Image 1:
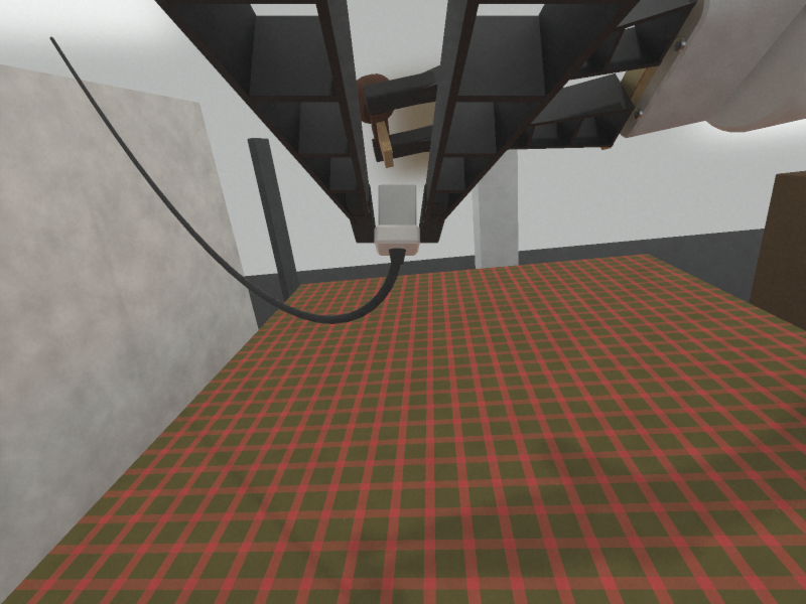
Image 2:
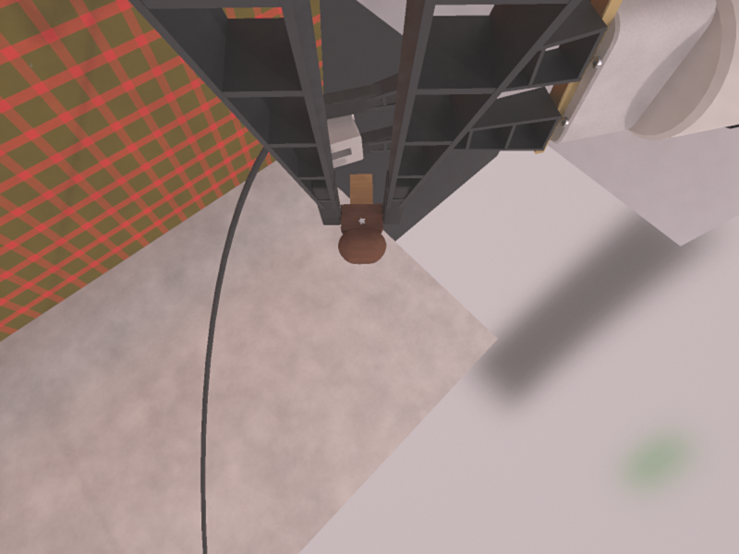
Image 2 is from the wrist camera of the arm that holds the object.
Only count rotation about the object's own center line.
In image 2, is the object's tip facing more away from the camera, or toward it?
Away

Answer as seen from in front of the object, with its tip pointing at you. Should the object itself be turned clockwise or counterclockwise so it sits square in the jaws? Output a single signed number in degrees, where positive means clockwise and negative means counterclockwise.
0
